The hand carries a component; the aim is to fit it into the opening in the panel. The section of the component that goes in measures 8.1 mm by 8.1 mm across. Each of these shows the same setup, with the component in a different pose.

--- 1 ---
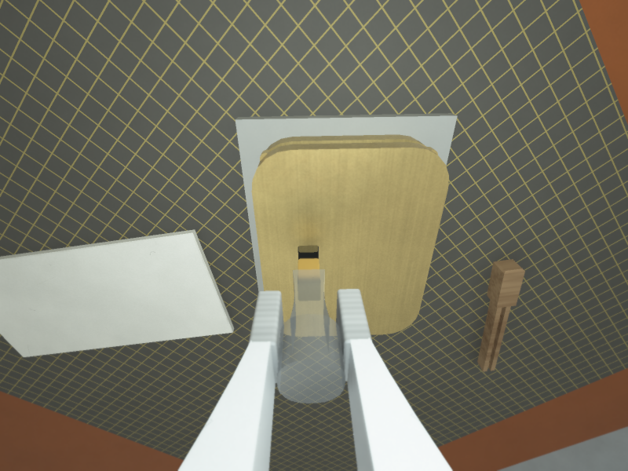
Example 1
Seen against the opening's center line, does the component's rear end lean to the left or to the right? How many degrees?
0 degrees

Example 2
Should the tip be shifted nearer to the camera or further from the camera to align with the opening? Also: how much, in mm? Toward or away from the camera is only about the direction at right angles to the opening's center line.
0.0 mm

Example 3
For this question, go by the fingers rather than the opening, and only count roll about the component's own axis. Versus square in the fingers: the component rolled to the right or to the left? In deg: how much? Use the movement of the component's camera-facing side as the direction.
0 degrees

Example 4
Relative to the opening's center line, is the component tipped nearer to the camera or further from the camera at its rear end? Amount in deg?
0 degrees

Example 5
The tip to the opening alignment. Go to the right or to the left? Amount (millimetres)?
0.0 mm

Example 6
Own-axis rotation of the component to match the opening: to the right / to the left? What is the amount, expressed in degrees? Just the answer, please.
0 degrees

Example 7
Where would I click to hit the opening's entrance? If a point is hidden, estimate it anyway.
(308, 254)

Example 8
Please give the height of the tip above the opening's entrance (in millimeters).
8.7

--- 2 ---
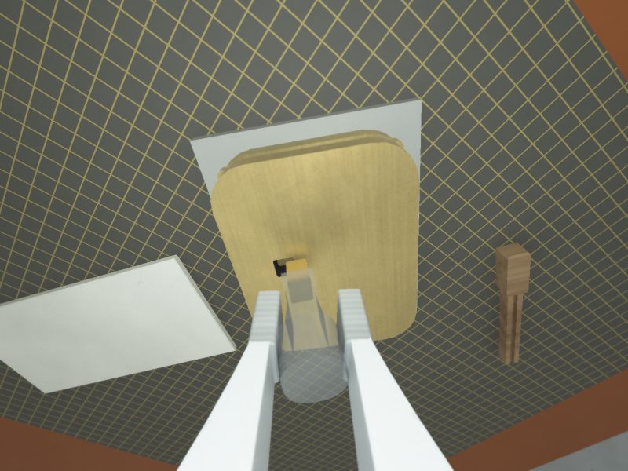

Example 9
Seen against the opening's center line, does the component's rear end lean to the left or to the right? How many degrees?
7 degrees right

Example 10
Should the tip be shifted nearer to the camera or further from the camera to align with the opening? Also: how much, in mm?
1.4 mm further

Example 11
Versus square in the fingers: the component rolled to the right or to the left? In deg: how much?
7 degrees left

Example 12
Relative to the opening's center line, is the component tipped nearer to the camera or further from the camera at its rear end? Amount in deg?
2 degrees nearer

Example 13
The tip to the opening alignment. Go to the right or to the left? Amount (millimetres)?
4.7 mm left

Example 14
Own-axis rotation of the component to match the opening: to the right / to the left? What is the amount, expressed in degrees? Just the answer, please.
2 degrees left

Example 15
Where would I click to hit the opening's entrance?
(285, 267)

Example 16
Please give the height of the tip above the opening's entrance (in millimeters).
1.8
